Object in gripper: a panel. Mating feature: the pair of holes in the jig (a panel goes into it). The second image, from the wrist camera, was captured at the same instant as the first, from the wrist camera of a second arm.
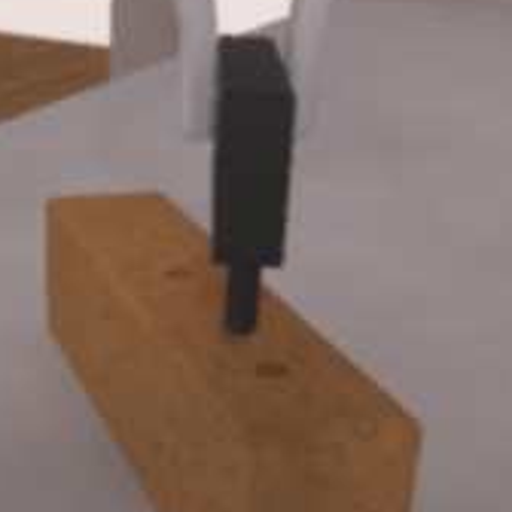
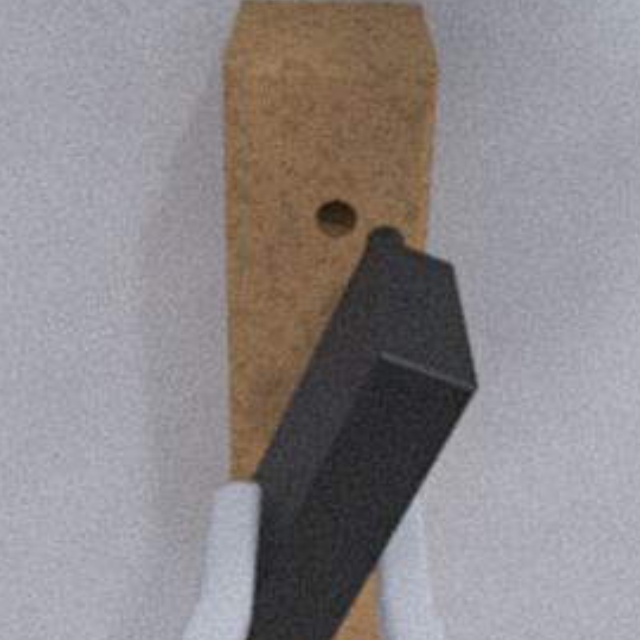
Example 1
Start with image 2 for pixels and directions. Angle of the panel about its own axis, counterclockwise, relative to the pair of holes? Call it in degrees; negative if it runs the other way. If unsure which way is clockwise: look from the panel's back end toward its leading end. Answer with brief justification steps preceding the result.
Across its leading end, its midline runs from x=304, y=363 to x=337, y=375
Matched to the pair of holes, that would run from x=303, y=369 to x=339, y=370
So it's rolled about 21° clockwise
So: -21
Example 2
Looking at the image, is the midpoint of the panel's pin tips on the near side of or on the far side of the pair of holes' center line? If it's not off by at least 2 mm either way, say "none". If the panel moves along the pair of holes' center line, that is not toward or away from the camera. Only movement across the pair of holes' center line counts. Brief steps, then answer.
Image 2: leading end at x=321, y=369, pair of holes at x=332, y=351
Image 1: leading end at x=237, y=278, pair of holes at x=221, y=317
Let g be the gap along the axis, d the offset away from image 2's camera, and s the offset to the right in image 2
s ≈ -1.5 mm
In image 2 it looks 2.5 mm out along the axis: 0.55 g + 0.84 d + 0.01 s = 2.5
In image 1 it looks 7.0 mm out along the axis: 0.91 g + 0.37 d - 0.16 s = 7.0
Solving: g = 8.5 mm, d = -2.5 mm
So: Near side
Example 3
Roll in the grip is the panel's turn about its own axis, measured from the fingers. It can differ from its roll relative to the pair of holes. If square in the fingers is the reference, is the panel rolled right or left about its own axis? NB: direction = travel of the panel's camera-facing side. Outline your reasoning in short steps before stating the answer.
Across its leading end, its midline runs from x=304, y=363 to x=337, y=375
Square in the fingers, that would run from x=303, y=369 to x=339, y=370
So it's rolled about 21° right
So: Right
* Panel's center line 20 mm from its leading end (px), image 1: x=244, y=170
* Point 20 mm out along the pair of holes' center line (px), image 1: x=227, y=213
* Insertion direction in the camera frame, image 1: [-0.11, 0.94, 0.31]
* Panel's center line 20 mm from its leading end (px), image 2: x=319, y=462
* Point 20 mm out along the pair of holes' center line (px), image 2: x=331, y=436
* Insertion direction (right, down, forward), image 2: [0.00, -0.42, 0.91]
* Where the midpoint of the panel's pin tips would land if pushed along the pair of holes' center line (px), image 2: x=322, y=337
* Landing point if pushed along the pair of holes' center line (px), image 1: x=234, y=321
